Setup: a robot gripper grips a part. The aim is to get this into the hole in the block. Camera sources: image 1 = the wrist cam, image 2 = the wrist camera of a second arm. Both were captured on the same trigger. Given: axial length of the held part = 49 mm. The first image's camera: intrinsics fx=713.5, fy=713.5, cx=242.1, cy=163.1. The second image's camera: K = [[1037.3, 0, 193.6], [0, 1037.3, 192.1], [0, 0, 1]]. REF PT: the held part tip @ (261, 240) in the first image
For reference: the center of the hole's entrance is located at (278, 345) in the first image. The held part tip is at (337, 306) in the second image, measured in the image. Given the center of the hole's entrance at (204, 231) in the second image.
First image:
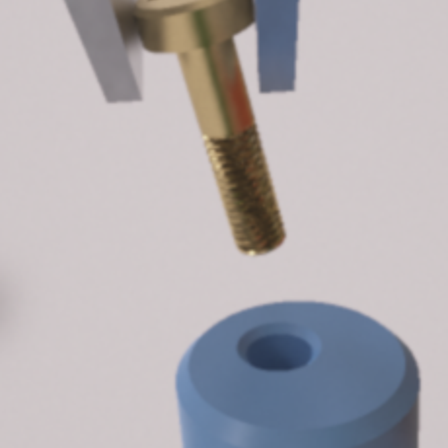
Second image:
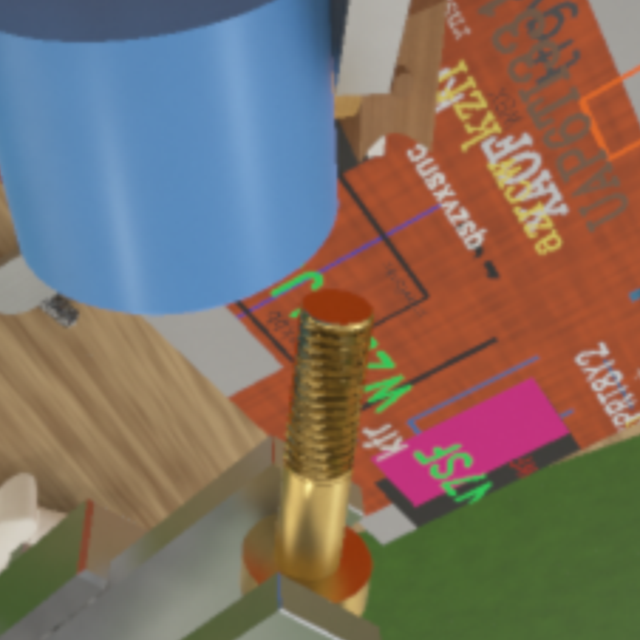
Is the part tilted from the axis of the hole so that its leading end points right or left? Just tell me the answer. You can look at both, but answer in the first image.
right
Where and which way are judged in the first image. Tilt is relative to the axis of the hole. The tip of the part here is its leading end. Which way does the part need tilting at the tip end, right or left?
Left
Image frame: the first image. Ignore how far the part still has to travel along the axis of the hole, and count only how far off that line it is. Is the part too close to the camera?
No.
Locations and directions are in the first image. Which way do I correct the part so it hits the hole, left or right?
right
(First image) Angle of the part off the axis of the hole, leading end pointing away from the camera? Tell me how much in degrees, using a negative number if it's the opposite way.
9
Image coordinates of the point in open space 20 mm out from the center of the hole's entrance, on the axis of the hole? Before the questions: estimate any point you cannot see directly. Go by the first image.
(273, 239)
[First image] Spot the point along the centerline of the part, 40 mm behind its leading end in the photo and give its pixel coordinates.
(203, 40)
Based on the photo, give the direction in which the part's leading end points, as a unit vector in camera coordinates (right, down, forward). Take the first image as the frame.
[0.24, 0.85, 0.47]
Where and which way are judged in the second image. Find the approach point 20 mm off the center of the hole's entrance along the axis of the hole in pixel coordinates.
(220, 348)
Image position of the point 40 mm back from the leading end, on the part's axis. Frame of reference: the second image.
(308, 544)
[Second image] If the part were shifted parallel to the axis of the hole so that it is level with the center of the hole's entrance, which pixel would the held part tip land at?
(334, 231)
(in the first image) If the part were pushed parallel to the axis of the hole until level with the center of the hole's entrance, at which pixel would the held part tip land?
(264, 298)
